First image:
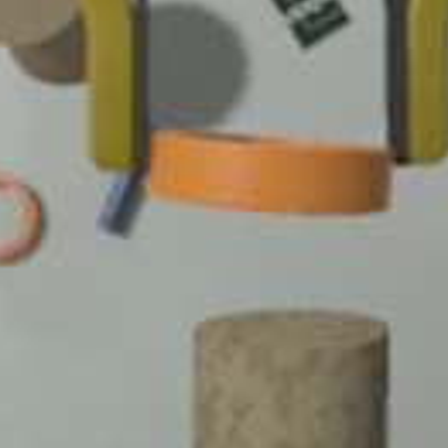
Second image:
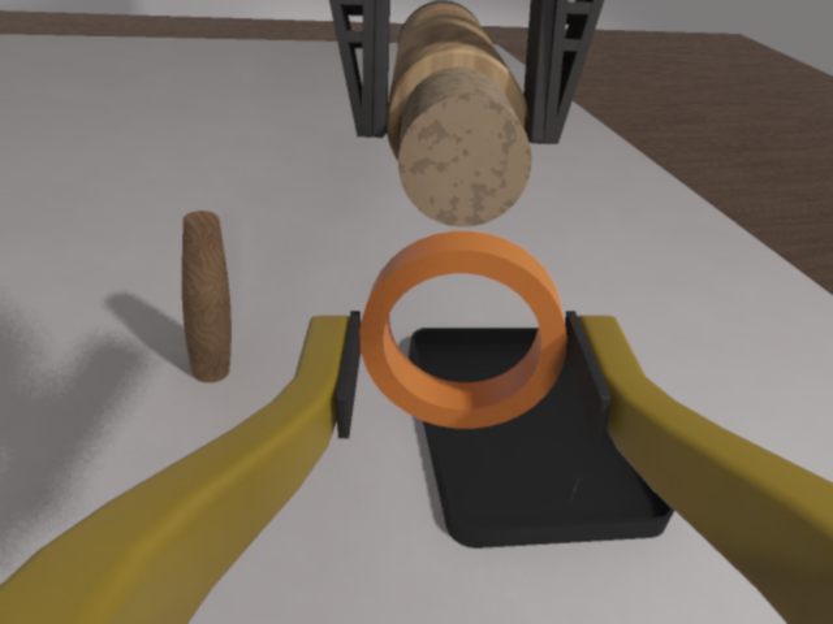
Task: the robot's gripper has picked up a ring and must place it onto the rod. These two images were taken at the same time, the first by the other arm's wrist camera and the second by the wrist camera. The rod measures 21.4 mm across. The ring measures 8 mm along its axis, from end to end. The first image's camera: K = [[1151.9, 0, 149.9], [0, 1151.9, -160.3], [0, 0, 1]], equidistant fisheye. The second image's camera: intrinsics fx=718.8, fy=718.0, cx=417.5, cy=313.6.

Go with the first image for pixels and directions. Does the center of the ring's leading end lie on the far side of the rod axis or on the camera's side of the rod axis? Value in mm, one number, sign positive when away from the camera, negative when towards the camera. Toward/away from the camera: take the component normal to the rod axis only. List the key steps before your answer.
The first image: leading end at [267, 200], rod at [292, 328]
The second image: leading end at [463, 320], rod at [464, 164]
Let g be the gap along the axis, d the offset away from the first image's camera, and s the offset to the right in the first image
s ≈ -3.0 mm
In the first image it looks 16.5 mm out along the axis: 0.98 g + 0.22 d = 16.5
In the second image it looks 23.9 mm out along the axis: 0.29 g + 0.89 d - 0.35 s = 23.9
Solving: g = 11.9 mm, d = 21.8 mm
Final answer: 21.8

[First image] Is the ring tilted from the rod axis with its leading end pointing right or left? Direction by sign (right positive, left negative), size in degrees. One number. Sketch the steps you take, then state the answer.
Leading end at [267, 200]
10 mm back along its center line: [274, 123]
If it were straight, that would be at [266, 122]
The difference has a component of 7.1 px right
At about 7.86 px/mm, that's 7.1 / 7.86 = 0.9 mm
Its tail end leans asin(0.9 / 10) = 5° that way, so its leading end points left
Final answer: -5

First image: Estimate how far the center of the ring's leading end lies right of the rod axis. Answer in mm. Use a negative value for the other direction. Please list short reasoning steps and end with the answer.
Leading end at [267, 200], rod at [292, 328]
Gap along the axis ≈ 12.0 mm
Pushed straight on, it lands at [266, 292]
Its miss has a component of 25.5 px left
Scale that way ≈ 8.48 px/mm
Offset = 25.5 / 8.48 = 3.0 mm
Final answer: -3.0
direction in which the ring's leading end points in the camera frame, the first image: [-0.09, 0.97, -0.21]
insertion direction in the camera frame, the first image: [0.00, 0.98, -0.20]
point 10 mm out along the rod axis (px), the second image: [468, 184]
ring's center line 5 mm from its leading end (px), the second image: [462, 336]
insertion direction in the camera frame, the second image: [0.00, -0.47, 0.88]
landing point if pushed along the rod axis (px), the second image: [459, 287]

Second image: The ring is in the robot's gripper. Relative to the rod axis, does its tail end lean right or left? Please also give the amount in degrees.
left, 5 deg

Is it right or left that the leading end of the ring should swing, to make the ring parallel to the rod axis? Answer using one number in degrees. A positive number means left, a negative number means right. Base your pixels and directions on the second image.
5
